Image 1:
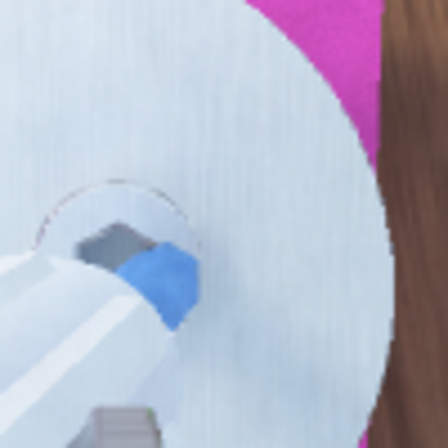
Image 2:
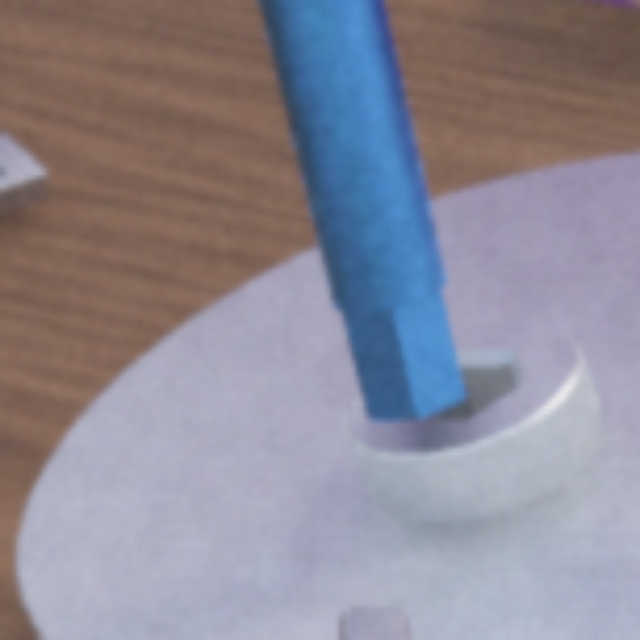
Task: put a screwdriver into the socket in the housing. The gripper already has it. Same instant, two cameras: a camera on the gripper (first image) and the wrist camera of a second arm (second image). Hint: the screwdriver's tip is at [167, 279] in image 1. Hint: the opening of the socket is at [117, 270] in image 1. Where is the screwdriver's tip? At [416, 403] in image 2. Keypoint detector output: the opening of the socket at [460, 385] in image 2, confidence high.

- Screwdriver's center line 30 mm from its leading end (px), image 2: [334, 55]
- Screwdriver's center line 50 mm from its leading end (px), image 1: [104, 339]
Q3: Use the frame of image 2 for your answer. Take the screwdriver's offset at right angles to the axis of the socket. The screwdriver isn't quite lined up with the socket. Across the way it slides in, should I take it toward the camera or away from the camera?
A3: away
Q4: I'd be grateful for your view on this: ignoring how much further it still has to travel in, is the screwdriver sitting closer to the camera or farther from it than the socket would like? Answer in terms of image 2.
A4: closer
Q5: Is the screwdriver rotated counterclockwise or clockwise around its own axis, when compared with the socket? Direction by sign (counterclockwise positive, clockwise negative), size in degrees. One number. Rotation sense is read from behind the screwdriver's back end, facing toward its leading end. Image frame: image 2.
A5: 1
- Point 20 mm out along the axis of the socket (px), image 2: [388, 181]
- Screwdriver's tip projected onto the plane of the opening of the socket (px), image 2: [424, 425]
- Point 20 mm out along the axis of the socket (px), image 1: [121, 293]
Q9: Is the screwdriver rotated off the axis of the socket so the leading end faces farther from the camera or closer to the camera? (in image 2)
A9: Closer
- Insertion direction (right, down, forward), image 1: [-0.01, -0.10, 0.99]
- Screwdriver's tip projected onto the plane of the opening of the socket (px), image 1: [166, 276]
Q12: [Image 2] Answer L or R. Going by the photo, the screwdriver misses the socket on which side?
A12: L
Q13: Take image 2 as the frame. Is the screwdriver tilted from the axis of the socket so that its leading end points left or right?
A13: Left
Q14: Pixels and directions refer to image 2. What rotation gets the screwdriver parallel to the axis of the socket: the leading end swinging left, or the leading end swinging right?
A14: Right
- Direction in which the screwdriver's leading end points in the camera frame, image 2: [0.22, 0.91, 0.34]
